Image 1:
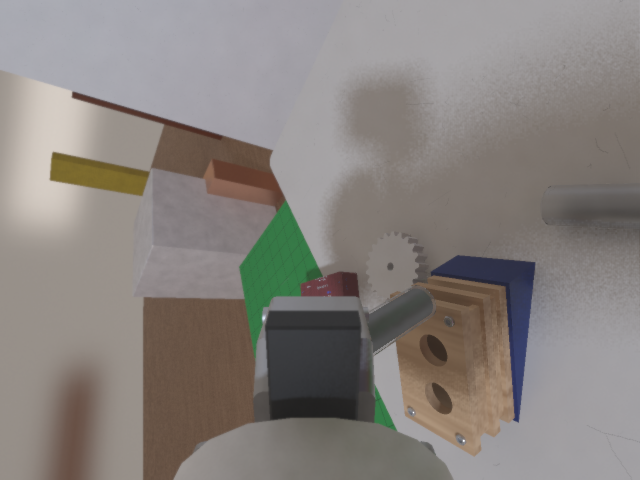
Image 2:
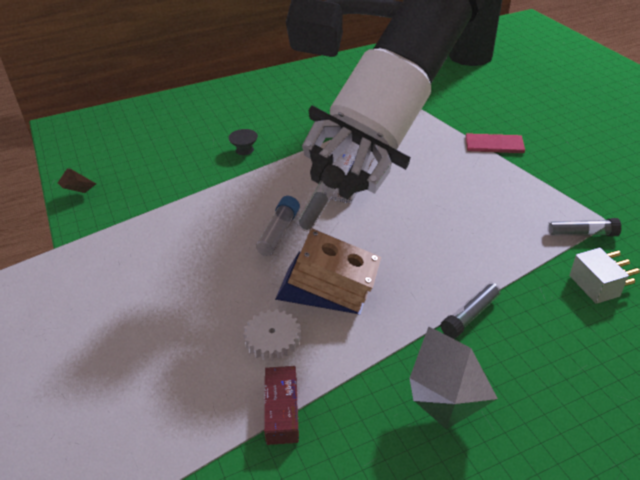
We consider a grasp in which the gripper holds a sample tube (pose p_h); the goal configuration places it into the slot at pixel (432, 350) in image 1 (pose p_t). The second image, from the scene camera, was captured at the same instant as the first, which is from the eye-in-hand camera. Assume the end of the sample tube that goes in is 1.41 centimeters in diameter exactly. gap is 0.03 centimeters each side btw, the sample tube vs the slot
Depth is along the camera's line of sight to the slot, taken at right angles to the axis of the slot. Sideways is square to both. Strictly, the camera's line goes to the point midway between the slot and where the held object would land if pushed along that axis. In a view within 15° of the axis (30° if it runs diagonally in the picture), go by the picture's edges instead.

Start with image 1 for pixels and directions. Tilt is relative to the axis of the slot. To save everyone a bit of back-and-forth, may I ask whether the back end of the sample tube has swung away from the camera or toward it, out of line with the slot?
Away
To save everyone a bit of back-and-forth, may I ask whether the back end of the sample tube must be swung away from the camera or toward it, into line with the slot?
Toward
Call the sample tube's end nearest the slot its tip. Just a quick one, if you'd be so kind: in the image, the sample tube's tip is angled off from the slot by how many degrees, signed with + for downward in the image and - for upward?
-4°
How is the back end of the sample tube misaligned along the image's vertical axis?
Tilted down
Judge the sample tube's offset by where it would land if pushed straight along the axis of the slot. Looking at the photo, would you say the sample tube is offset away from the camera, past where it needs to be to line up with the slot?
No
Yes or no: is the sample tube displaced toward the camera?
Yes
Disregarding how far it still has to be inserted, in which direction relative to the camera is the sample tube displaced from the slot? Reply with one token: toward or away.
toward
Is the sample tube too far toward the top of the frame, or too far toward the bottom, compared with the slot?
Too far toward the top
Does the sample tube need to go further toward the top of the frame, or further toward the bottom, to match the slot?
Further toward the bottom
